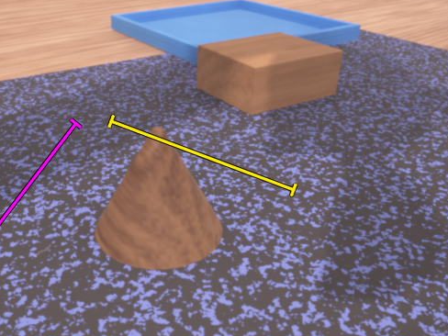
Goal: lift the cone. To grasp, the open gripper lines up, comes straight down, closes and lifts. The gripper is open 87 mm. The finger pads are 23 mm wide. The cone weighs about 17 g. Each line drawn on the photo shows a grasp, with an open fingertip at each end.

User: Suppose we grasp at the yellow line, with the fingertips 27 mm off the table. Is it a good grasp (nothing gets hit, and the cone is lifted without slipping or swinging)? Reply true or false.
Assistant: false
